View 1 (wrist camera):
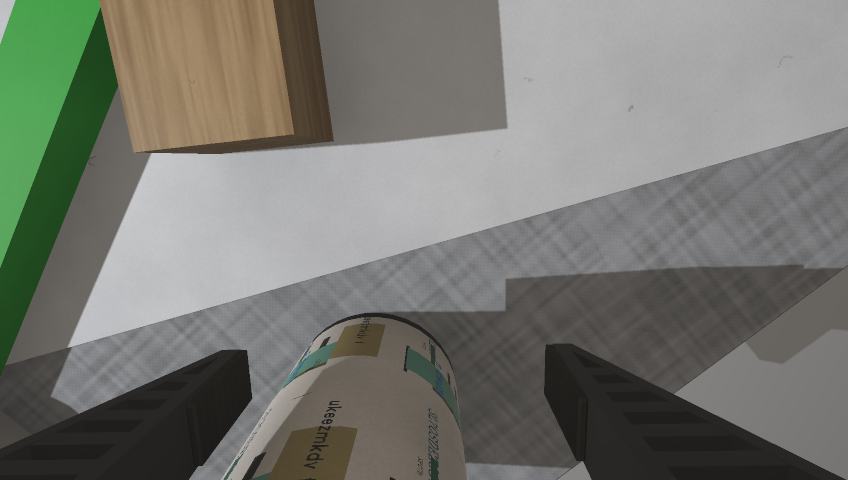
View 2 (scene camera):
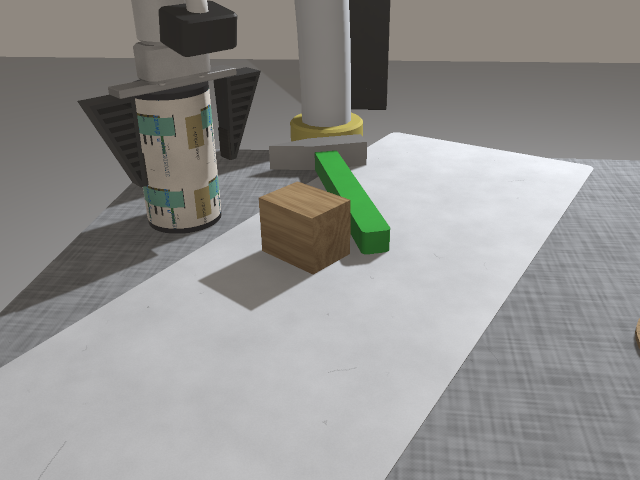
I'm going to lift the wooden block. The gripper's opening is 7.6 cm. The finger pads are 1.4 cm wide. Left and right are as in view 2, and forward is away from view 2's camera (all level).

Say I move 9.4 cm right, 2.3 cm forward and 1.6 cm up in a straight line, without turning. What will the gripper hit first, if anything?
Nothing
